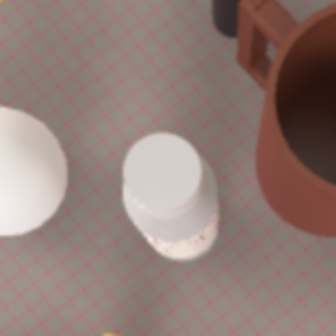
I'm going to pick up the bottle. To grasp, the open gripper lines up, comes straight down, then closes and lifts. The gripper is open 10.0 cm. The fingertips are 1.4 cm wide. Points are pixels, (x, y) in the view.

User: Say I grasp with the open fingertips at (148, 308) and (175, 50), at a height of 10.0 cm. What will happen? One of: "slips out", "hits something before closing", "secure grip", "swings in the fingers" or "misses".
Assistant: secure grip
